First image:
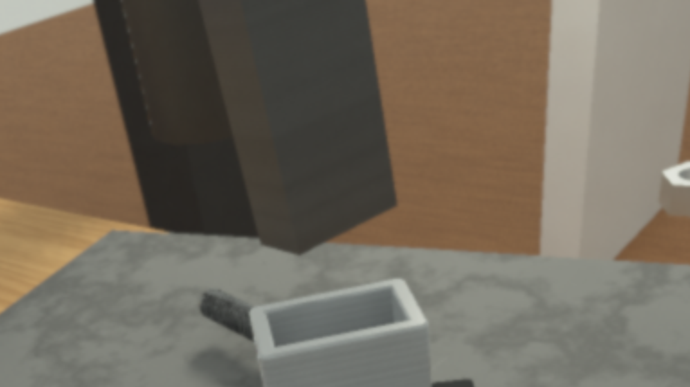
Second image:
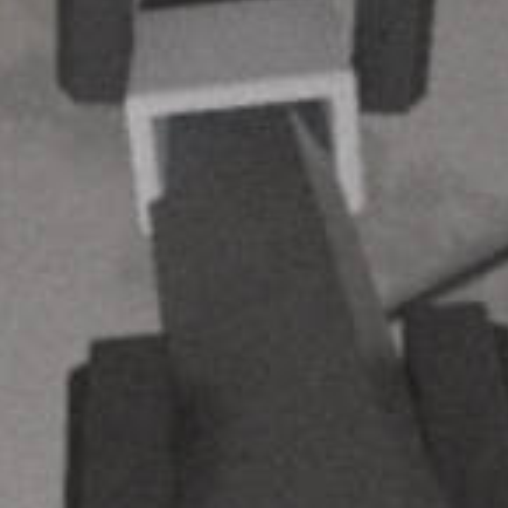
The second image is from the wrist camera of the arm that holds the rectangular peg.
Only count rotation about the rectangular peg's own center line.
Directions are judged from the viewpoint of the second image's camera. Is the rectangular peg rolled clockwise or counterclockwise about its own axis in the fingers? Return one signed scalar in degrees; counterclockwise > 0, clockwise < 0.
30
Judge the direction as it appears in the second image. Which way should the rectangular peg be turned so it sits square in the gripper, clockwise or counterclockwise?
clockwise
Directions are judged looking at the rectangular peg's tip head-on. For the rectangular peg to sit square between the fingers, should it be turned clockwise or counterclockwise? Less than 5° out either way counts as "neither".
counterclockwise
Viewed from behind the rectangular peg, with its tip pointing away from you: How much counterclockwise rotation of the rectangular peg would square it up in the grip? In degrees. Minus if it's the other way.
-30
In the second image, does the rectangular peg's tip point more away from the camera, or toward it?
away
